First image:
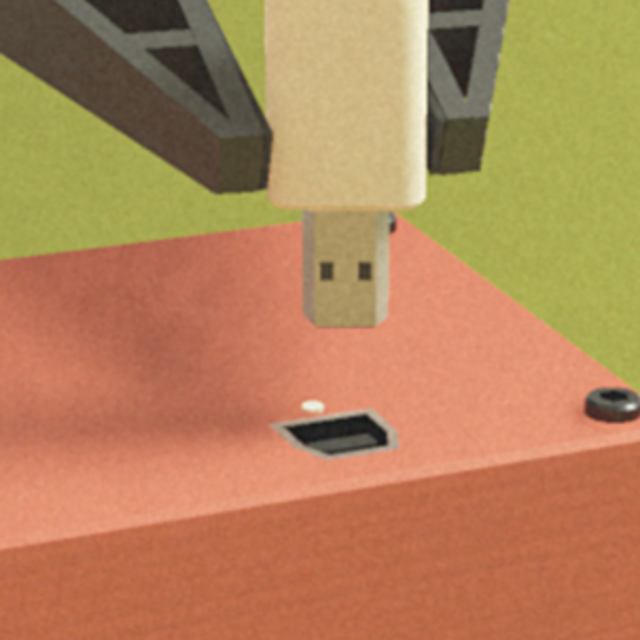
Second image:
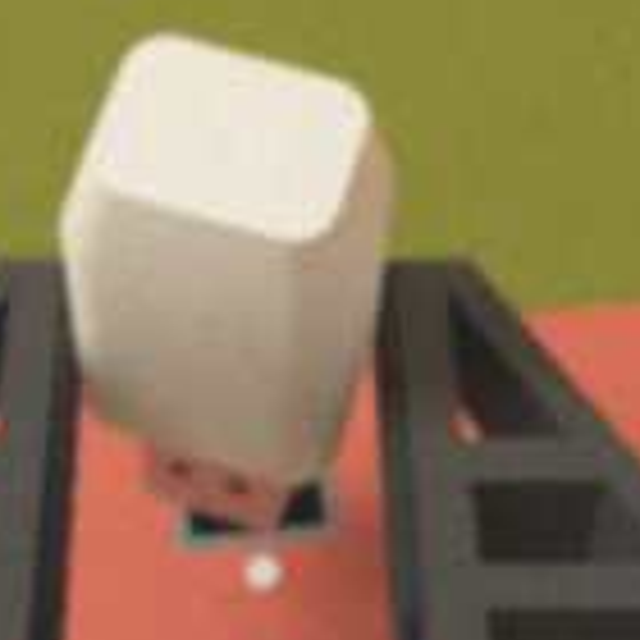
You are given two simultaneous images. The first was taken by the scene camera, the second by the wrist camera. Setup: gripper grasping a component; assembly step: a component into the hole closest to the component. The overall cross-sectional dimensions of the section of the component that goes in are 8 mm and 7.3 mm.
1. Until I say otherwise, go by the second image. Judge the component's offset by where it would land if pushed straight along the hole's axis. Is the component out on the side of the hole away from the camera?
No

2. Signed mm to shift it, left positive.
-1 mm

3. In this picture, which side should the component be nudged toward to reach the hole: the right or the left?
It should be nudged toward the right.

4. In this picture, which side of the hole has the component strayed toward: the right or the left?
It has strayed toward the left.

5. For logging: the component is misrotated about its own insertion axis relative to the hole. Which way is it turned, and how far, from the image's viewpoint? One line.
clockwise 24 degrees
